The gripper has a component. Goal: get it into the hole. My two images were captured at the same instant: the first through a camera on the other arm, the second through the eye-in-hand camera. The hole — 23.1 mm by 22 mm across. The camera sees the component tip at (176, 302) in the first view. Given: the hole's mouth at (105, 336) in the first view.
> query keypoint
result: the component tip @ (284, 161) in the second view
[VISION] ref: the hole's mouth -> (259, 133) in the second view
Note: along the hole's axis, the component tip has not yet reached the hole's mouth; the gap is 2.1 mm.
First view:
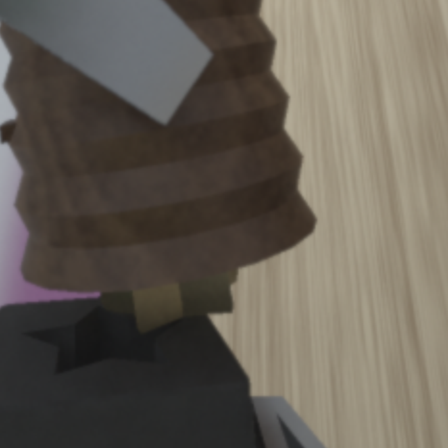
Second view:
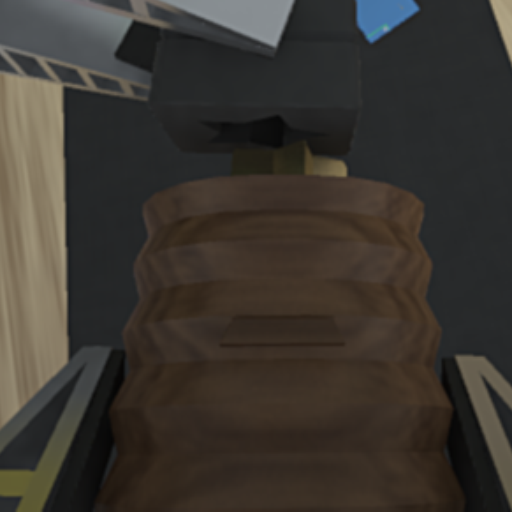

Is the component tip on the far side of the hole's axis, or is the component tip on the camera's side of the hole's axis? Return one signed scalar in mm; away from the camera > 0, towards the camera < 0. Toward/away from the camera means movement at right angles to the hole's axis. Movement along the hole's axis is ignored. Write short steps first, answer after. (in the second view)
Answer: The second view: tip at (284, 161), hole at (259, 133)
The first view: tip at (176, 302), hole at (105, 336)
Let g be the gap along the axis, d the offset away from the second view's camera, and s the offset to the right in the second view
s ≈ 4.7 mm
In the second view it looks 4.5 mm out along the axis: 0.97 g + 0.24 d - 0.01 s = 4.5
In the first view it looks 10.3 mm across the axis (right is positive): 1.0 d - 0.03 s = 10.3
Solving: g = 2.1 mm, d = 10.4 mm
=> 10.4

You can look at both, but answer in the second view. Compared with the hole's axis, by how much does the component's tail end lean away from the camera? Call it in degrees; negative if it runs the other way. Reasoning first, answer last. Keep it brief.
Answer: If it were straight, the component would be seen about 78° from end-on
It's seen about 71° from end-on
Its tail end leans 78 - 71 = 7° towards the camera, so its tip points away from the camera
=> -7

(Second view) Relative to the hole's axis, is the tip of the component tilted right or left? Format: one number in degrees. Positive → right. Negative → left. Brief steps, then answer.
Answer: Tip at (284, 161)
30 mm back along its center line: (282, 379)
If it were straight, that would be at (277, 379)
The difference has a component of 4.1 px right
At about 6.75 px/mm, that's 4.1 / 6.75 = 0.6 mm
Its tail end leans asin(0.6 / 30) = 1° that way, so its tip points left
=> -1

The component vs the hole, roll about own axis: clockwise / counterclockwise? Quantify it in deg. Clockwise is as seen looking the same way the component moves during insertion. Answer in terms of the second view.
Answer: Clockwise, 1 degree

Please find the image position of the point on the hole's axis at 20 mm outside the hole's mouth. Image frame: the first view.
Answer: (102, 175)

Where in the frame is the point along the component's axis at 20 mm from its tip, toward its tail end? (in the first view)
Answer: (152, 154)

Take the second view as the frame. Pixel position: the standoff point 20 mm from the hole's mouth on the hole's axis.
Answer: (250, 276)

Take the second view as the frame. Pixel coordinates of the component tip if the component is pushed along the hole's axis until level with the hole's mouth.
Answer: (285, 149)

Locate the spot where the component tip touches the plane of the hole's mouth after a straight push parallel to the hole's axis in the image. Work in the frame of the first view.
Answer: (176, 318)

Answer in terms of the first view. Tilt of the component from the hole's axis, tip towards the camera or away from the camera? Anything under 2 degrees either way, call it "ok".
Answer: ok
